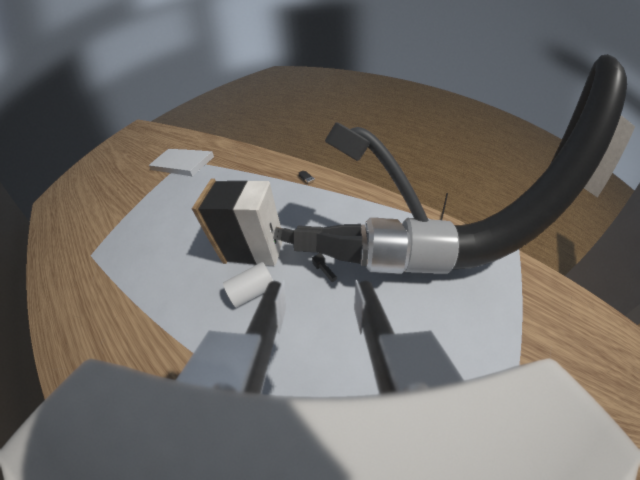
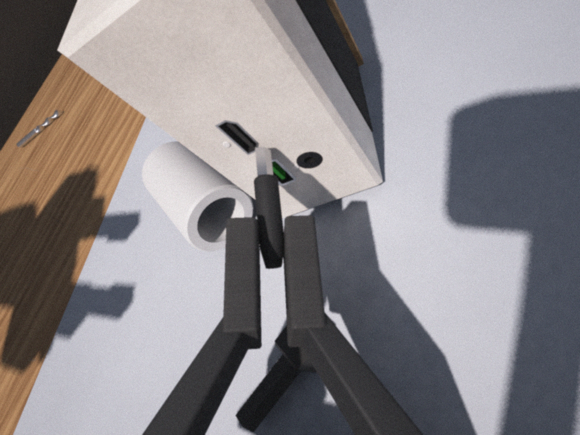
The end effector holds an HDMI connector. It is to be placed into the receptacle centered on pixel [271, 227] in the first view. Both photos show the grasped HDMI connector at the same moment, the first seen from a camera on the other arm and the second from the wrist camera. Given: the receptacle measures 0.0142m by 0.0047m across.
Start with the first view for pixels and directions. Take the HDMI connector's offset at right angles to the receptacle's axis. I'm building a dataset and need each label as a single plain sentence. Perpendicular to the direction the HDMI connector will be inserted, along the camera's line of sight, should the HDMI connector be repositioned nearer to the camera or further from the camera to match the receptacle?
It should be repositioned nearer to the camera.

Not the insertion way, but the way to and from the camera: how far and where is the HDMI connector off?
8 mm too far from the camera

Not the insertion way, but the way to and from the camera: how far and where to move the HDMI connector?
8 mm closer to the camera

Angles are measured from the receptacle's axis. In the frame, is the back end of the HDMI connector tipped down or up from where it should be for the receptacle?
down

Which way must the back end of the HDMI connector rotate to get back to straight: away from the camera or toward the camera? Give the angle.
Toward the camera, 7°

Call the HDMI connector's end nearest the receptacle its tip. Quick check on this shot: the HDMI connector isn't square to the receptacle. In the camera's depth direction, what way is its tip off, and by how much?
Toward the camera, 7°

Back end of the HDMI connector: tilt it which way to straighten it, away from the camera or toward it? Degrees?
Toward the camera, 7°

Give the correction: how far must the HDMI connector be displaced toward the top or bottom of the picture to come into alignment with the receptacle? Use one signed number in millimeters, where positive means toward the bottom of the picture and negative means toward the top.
-5 mm

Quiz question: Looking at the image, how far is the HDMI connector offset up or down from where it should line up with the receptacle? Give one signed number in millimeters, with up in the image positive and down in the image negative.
-5 mm
